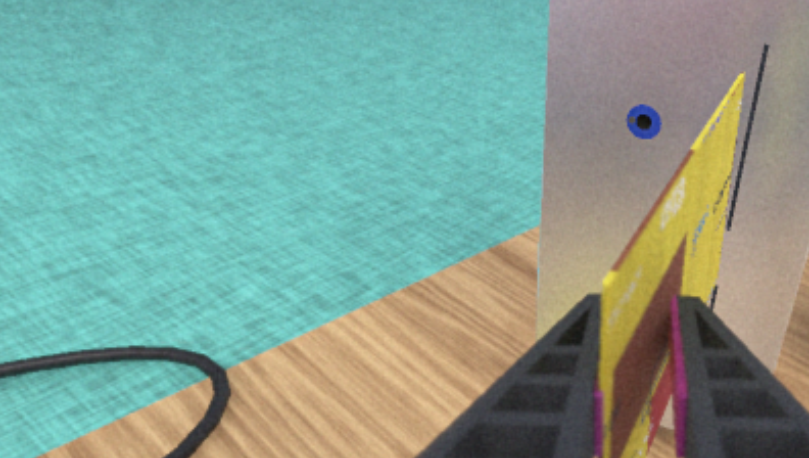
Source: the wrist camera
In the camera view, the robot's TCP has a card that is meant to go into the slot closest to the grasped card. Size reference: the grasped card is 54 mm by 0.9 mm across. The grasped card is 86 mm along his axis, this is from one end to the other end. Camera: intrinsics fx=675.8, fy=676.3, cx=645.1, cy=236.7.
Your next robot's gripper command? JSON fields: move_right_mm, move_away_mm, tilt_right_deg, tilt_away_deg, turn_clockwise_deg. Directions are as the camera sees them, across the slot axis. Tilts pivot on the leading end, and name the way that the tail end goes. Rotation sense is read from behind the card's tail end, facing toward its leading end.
{"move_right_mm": 0.0, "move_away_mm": 0.2, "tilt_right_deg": 1, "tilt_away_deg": -1, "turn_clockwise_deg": 3}
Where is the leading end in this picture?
(728, 184)
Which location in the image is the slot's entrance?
(745, 144)
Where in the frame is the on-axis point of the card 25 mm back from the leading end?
(704, 233)
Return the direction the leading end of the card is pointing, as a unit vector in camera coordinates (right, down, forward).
[0.30, -0.48, 0.83]
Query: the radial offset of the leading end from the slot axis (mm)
0 mm
